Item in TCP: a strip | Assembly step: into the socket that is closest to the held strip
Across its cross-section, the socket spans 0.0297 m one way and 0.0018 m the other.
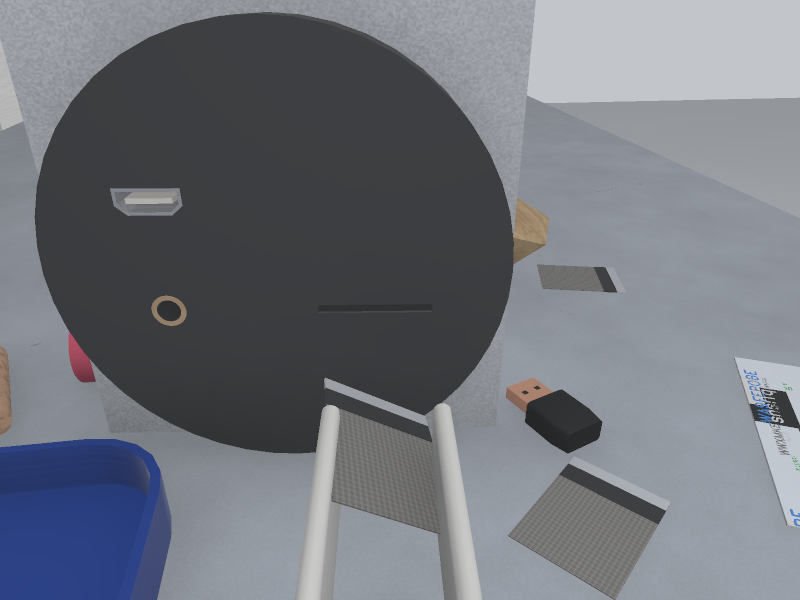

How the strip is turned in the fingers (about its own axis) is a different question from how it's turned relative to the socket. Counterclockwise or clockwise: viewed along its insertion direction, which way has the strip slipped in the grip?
It has slipped clockwise in the grip.
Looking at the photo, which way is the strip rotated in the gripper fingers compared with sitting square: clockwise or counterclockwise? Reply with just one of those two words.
clockwise
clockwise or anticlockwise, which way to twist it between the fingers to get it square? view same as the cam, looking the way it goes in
anticlockwise
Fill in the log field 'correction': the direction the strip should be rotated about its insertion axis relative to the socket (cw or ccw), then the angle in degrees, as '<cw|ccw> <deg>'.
ccw 30
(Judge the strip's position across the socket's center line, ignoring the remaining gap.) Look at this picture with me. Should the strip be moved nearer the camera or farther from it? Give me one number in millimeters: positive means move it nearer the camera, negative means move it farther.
+15 mm
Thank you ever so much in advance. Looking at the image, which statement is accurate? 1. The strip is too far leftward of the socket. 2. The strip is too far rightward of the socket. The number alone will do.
2
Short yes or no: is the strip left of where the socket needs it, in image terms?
No
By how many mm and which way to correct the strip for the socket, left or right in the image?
1 mm left
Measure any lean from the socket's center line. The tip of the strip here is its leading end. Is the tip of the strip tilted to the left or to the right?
The tip is tilted to the left.
